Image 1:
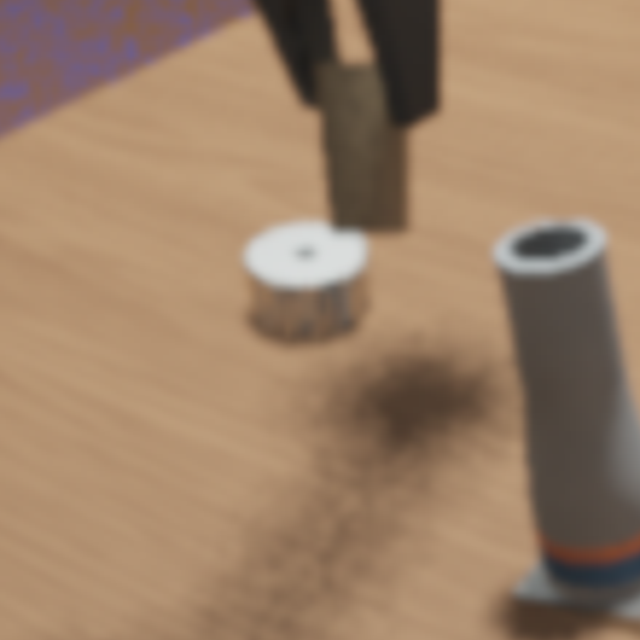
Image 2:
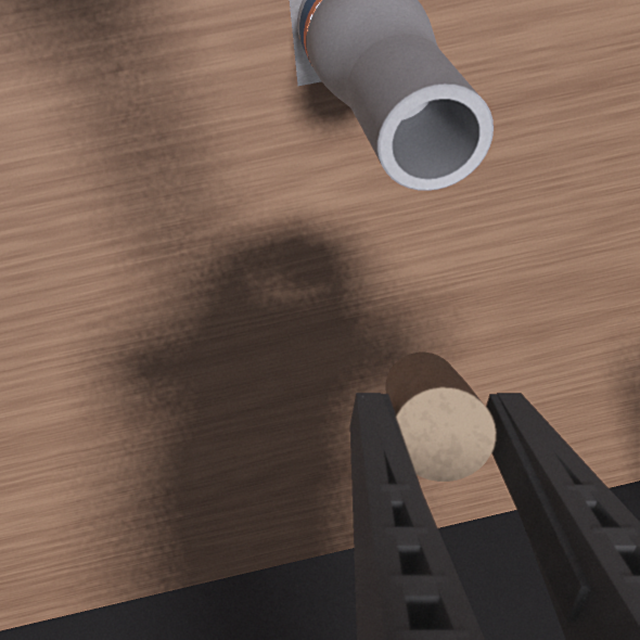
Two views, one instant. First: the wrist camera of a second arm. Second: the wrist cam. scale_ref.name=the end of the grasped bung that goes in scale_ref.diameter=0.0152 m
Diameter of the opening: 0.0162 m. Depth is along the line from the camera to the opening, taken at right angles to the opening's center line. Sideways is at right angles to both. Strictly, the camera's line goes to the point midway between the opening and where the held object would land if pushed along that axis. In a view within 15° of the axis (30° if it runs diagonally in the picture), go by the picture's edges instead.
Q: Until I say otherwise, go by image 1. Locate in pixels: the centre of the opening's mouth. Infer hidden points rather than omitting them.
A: (548, 243)
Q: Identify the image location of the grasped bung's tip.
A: (370, 234)
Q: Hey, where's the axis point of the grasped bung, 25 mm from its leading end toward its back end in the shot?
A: (363, 87)
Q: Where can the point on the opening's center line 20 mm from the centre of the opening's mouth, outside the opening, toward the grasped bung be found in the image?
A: (531, 147)
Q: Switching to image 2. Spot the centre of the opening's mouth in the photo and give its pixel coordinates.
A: (435, 140)
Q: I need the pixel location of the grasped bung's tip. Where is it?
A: (421, 385)
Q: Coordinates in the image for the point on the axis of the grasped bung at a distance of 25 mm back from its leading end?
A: (440, 427)
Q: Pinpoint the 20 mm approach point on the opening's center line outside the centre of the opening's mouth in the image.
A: (468, 187)
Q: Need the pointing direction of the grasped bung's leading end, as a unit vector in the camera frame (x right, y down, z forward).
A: [0.18, -0.21, 0.96]
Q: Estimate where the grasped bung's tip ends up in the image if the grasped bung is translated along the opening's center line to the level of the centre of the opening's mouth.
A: (395, 324)
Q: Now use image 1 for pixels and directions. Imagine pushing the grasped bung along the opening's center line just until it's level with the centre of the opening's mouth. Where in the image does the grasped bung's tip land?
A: (394, 342)
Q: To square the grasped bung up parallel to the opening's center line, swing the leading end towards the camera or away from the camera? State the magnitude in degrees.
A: away, 22.4 deg
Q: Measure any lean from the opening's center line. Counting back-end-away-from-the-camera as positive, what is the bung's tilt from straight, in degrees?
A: 22.4 degrees
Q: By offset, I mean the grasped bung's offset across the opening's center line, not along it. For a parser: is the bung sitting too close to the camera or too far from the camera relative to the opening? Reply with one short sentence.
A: It is too close to the camera.
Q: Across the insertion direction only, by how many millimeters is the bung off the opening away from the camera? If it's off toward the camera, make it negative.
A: -27.8 mm
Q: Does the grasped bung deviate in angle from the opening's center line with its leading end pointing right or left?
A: left
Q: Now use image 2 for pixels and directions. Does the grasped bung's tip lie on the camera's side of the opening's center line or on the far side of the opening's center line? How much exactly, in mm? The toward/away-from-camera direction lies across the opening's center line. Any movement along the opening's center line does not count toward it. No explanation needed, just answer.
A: far side, 34.7 mm
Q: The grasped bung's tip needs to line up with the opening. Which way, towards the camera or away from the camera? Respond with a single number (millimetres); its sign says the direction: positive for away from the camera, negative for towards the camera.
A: -34.7
